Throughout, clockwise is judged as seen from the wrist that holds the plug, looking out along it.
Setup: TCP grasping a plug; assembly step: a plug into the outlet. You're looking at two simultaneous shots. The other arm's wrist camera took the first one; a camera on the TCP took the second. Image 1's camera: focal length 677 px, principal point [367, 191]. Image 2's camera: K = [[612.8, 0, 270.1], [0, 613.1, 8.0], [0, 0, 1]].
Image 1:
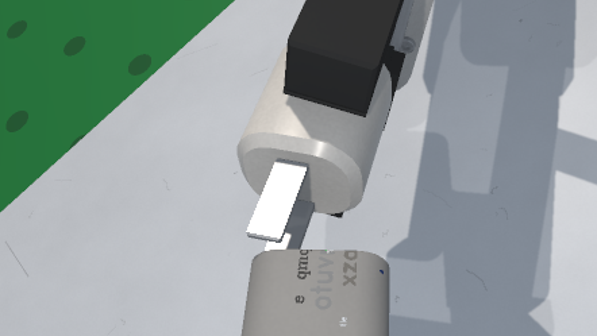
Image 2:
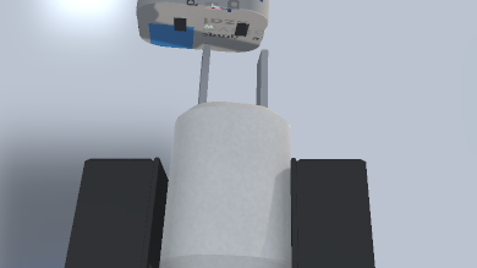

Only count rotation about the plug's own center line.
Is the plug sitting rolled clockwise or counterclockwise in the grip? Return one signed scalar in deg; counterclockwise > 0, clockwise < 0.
-11
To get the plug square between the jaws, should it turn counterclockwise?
Yes
